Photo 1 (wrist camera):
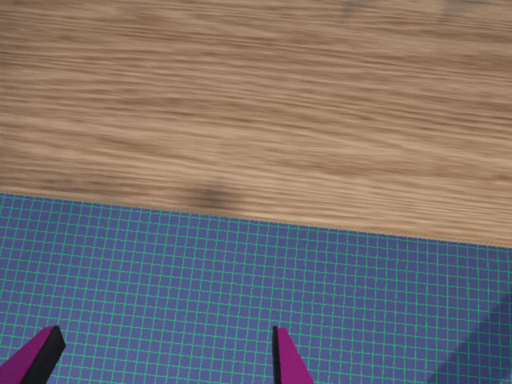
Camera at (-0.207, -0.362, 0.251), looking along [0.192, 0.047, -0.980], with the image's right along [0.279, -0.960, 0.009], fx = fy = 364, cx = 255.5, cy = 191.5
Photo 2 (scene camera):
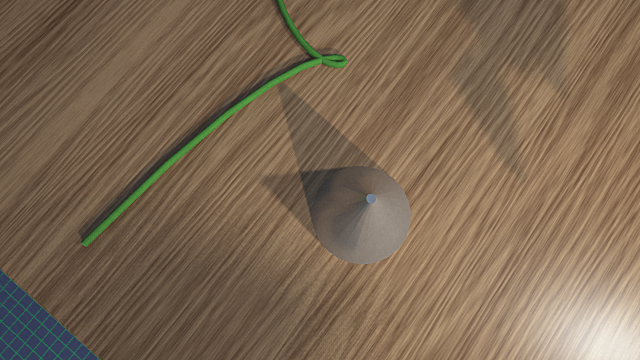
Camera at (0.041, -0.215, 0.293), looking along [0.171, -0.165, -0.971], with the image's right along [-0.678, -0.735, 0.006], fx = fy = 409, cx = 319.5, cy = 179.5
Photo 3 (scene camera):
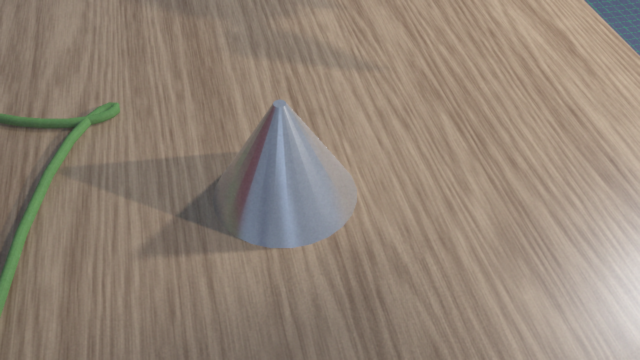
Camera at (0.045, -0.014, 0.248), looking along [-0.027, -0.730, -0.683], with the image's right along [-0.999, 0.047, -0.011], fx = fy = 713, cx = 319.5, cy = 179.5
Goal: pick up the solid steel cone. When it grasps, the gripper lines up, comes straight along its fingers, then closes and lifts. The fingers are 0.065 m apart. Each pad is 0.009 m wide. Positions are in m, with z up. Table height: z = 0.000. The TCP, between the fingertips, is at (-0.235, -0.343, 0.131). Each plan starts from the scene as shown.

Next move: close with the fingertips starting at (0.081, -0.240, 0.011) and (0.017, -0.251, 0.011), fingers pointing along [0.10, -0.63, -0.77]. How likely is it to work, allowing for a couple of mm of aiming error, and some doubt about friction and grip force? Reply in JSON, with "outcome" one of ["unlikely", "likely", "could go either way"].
{"outcome": "unlikely"}

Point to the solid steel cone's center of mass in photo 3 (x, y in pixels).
(283, 171)

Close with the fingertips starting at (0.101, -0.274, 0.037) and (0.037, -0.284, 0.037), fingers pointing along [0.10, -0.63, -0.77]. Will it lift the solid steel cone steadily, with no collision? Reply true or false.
false
